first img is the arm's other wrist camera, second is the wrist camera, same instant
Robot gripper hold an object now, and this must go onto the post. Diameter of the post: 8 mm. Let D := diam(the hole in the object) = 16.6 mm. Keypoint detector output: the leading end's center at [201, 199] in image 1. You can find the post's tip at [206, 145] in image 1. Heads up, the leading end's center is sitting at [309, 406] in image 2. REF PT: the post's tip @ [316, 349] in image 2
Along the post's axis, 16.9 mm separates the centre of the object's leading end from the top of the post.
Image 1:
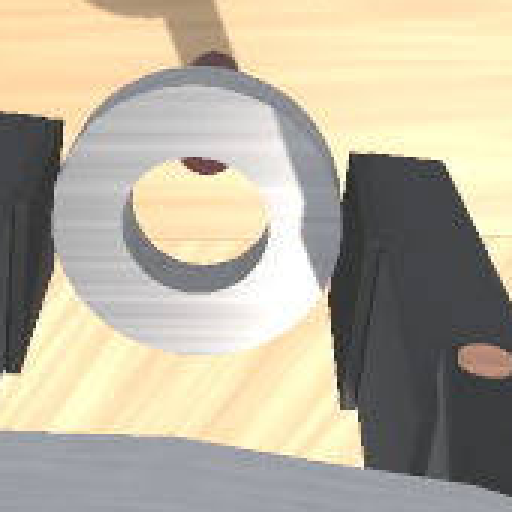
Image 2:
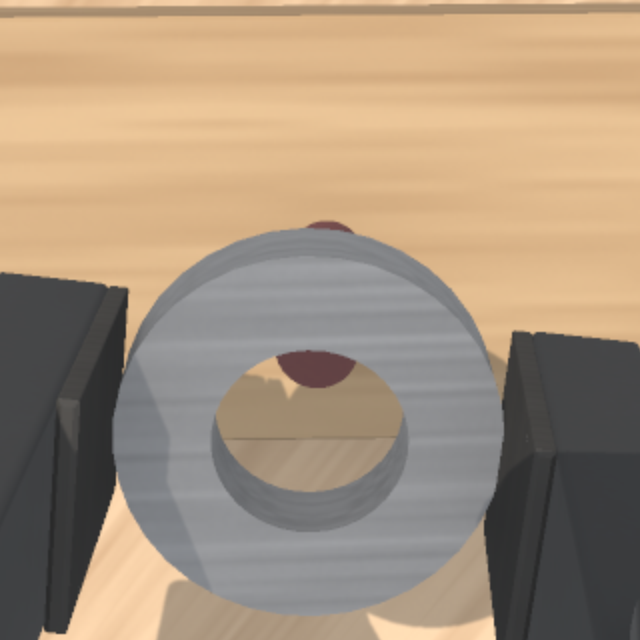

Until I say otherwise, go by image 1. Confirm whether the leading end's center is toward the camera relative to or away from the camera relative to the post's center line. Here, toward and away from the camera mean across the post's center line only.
Away
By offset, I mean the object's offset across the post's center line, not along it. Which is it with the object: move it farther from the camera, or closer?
Move it closer to the camera, 0.8 mm.
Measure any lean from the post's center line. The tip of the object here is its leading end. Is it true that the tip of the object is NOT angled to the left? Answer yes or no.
yes
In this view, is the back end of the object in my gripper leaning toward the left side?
Yes
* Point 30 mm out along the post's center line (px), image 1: [197, 237]
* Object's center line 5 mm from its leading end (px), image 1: [198, 215]
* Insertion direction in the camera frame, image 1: [-0.03, -0.36, 0.93]
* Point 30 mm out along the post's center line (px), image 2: [303, 475]
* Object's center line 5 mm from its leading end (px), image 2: [309, 428]
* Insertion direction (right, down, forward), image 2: [-0.03, -0.36, 0.93]
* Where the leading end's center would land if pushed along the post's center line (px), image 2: [316, 341]
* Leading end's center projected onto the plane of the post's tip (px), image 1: [206, 152]
